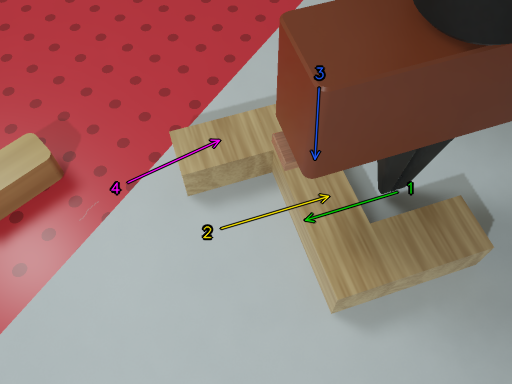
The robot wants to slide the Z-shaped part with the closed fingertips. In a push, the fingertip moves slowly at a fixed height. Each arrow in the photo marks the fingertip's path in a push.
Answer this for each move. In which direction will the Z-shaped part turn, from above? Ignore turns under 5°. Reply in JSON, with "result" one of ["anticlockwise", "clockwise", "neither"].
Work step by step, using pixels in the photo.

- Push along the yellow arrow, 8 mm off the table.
Center of mass: [317, 195]
Path: [221, 228] to [328, 196]
Looking along the push, its line passes 1 mm right of the center of mass.
That leaves almost no lever to turn it.
Answer: {"result": "neither"}
